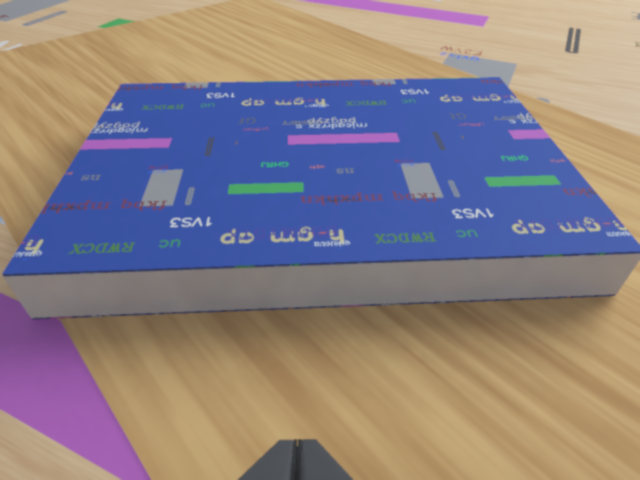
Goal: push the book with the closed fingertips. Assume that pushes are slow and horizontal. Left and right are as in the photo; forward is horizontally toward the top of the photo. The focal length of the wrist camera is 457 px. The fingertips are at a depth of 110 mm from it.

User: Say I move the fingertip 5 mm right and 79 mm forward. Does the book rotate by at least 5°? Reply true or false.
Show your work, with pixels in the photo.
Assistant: The push goes from (298, 462) to (319, 240).
In the photo, it goes mostly up.
The center of mass is at (321, 169). Projected to the push's height, it's at (320, 180).
The push's line passes through the center of mass.
Pushing up, through the center of mass, slides it with almost no turn.
Answer: false

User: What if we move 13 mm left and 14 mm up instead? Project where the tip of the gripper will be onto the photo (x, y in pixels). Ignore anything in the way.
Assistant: (237, 437)
